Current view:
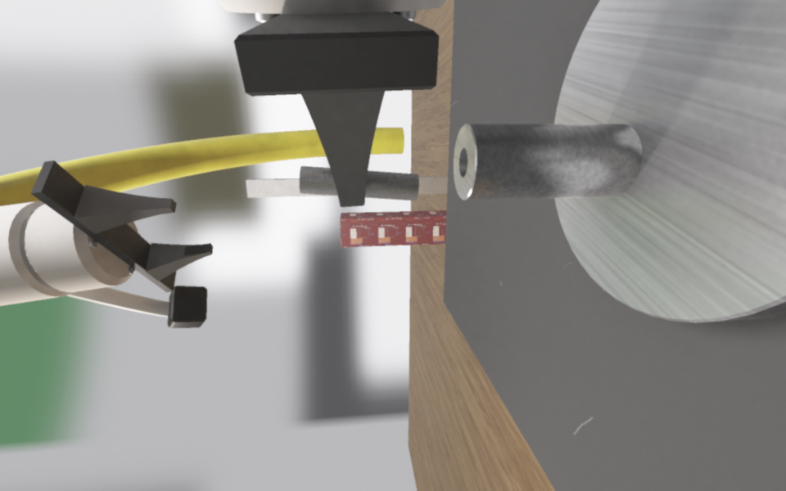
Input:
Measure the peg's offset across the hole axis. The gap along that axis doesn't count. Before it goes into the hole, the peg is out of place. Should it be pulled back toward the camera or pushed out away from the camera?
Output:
Pulled back
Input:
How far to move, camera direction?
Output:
6 mm toward the camera.
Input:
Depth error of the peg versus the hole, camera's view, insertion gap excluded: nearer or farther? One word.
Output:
farther
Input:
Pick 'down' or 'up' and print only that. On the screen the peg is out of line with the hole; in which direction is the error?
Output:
down
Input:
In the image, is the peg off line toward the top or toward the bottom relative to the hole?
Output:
Toward the bottom
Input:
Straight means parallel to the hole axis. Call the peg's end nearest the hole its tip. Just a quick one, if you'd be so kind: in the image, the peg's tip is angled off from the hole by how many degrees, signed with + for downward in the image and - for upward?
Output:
+5°
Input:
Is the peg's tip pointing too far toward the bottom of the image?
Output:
Yes
